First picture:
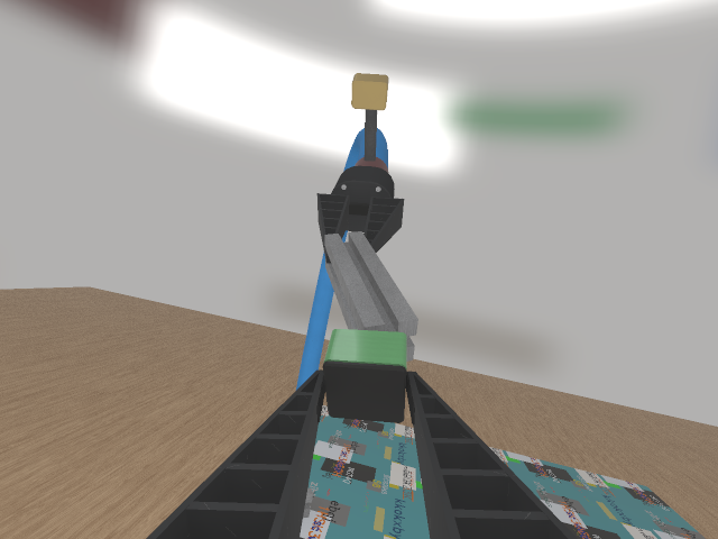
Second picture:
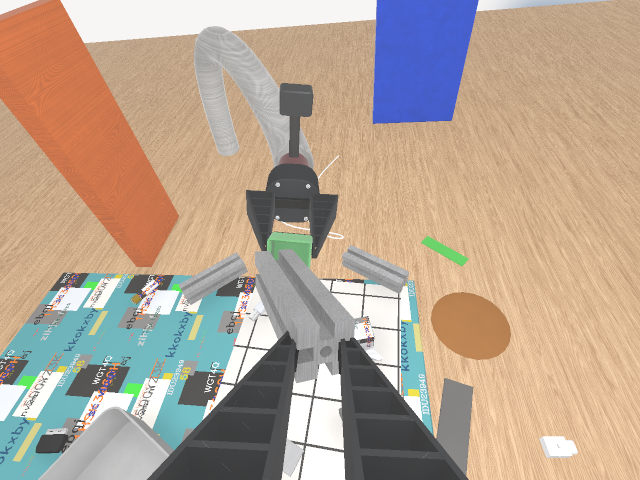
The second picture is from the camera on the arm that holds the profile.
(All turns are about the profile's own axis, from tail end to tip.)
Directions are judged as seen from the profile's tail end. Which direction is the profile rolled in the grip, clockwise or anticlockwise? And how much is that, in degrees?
0°
